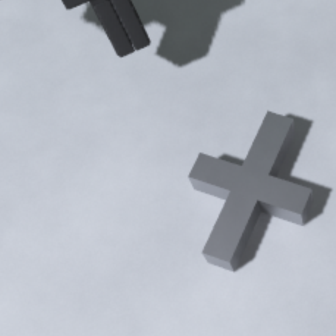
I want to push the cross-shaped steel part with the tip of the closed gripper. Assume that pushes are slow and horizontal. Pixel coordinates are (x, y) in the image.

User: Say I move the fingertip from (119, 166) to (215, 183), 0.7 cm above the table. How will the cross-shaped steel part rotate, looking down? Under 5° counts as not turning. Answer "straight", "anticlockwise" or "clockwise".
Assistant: straight
